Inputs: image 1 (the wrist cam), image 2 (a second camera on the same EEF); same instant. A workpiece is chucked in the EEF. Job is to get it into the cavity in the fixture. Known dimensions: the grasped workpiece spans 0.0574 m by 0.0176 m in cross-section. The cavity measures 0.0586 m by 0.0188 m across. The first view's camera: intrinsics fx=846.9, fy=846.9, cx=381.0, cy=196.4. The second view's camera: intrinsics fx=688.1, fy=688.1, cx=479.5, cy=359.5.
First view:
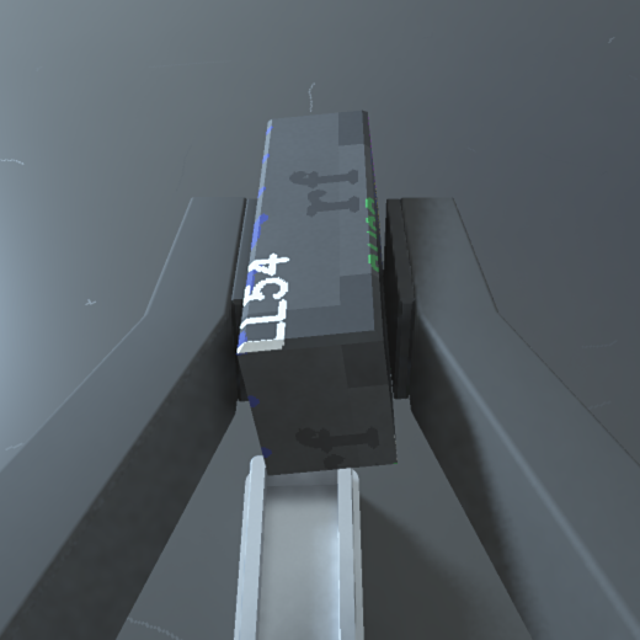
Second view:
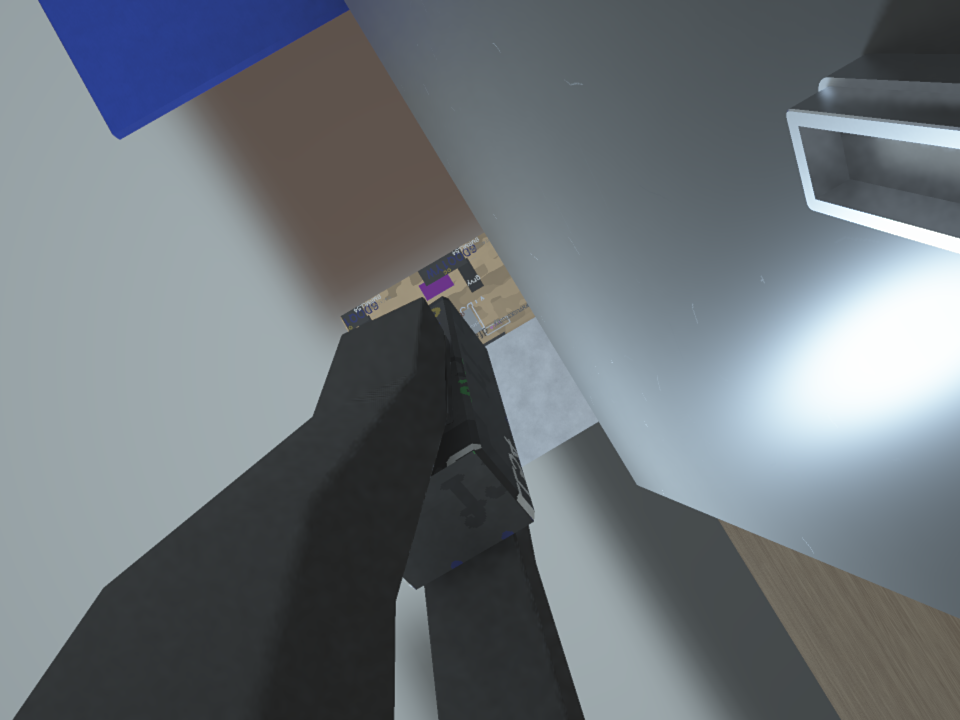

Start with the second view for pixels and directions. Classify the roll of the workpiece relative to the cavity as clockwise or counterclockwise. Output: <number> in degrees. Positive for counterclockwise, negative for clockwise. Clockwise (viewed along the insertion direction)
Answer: 0
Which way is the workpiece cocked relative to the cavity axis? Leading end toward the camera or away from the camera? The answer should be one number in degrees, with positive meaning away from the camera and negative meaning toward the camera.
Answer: -12
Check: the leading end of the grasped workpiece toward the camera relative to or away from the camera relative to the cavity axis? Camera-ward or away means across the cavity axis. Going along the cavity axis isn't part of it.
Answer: Toward
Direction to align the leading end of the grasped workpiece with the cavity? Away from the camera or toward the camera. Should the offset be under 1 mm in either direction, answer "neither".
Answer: Away
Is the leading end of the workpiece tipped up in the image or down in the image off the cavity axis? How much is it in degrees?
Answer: Up, 1 deg
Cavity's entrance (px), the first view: [299, 581]
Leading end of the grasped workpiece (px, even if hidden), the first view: [333, 328]
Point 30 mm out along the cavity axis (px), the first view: [296, 521]
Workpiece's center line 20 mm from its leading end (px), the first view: [318, 230]
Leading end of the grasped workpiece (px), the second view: [484, 388]
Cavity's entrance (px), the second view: [909, 185]
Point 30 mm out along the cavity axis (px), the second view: [778, 263]
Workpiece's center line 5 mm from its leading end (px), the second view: [463, 401]
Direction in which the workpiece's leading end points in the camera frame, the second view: [0.83, -0.53, -0.17]
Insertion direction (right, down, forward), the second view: [0.86, -0.51, 0.03]
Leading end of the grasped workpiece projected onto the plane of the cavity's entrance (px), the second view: [891, 148]
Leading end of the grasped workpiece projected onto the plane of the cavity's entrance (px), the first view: [330, 567]
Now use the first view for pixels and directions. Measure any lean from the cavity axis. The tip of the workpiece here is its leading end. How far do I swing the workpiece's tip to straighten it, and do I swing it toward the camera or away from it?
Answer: 9°, away from the camera
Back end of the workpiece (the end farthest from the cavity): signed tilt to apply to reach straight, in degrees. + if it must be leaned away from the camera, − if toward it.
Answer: -9°
